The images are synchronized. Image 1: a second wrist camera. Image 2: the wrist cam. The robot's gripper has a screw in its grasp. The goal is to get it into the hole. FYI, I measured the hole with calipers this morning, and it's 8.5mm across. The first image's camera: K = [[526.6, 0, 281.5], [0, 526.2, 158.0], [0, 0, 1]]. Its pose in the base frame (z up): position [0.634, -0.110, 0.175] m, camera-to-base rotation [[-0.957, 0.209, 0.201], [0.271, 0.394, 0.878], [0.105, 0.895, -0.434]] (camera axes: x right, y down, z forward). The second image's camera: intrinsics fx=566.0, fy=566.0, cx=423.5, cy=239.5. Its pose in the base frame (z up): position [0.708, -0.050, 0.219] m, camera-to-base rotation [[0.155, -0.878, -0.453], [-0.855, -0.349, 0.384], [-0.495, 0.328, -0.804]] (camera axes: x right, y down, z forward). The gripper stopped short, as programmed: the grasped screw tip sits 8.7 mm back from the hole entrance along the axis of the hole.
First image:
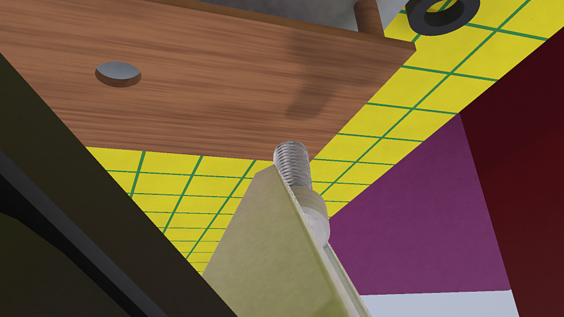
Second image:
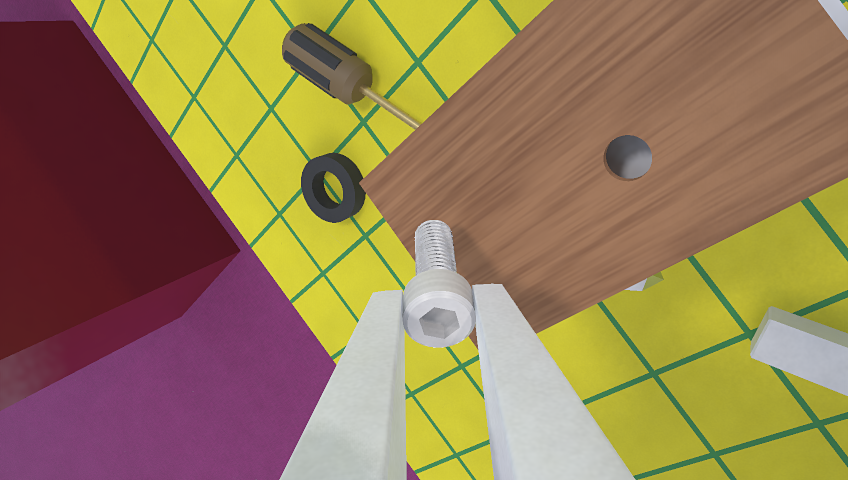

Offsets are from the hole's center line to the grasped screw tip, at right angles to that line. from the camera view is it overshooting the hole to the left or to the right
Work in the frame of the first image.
to the right
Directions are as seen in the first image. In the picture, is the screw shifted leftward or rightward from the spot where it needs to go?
It's shifted rightward.
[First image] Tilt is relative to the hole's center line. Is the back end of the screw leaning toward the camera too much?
Yes
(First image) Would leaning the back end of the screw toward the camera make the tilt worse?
Yes
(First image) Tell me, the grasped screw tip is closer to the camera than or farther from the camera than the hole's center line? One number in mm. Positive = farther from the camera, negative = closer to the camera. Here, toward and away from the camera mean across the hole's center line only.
20.2
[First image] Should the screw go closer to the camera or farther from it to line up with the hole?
Closer
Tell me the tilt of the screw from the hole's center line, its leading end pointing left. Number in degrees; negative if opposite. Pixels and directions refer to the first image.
-6.7
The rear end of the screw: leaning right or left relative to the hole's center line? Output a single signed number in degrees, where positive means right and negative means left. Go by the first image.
-6.7
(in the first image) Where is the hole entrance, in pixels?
(118, 75)
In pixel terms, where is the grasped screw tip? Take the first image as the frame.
(290, 154)
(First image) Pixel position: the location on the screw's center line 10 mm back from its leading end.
(292, 179)
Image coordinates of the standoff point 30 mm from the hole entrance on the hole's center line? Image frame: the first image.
(113, 224)
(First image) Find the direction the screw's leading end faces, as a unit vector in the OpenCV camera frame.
[-0.02, -0.53, 0.85]
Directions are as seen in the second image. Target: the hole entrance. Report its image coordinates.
(627, 158)
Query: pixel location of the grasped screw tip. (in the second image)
(433, 235)
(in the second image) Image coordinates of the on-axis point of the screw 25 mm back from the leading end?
(438, 311)
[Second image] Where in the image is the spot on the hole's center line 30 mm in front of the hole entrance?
(582, 204)
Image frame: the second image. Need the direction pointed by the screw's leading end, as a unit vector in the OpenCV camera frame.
[-0.02, -0.53, 0.85]
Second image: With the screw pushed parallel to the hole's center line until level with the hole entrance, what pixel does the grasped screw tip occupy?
(452, 222)
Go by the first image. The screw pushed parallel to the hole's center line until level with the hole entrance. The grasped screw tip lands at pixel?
(286, 120)
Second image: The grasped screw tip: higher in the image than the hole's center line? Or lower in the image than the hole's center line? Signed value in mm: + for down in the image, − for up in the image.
18.8
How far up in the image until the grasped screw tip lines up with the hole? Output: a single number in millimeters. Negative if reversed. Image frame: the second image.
18.8
